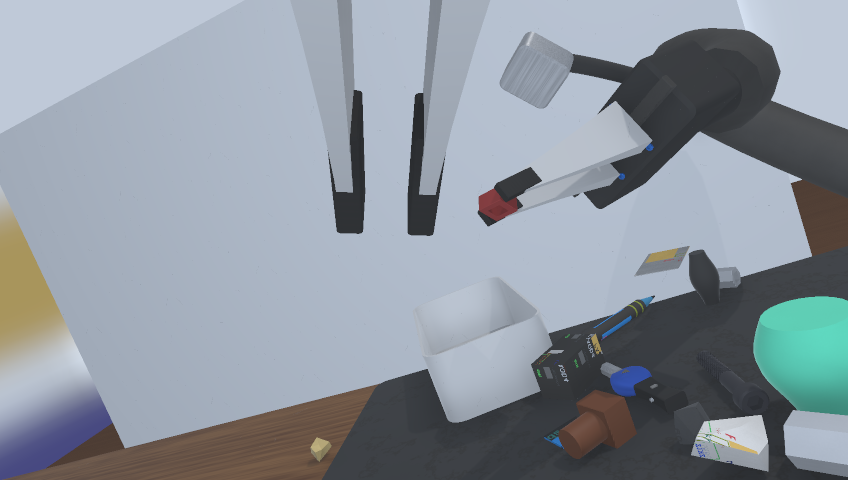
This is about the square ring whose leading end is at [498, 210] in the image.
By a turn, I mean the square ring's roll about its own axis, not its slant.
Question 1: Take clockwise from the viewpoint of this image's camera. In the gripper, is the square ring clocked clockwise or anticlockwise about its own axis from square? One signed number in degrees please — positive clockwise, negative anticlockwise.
+28

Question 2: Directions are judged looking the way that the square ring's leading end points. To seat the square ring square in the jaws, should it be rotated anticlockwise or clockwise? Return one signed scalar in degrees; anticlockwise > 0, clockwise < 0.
-28

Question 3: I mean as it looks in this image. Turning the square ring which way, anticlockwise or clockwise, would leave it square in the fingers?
Anticlockwise

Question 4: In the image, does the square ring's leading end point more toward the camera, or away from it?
Toward

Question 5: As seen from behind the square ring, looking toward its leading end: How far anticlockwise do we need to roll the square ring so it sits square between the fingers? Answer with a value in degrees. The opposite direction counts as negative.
-28
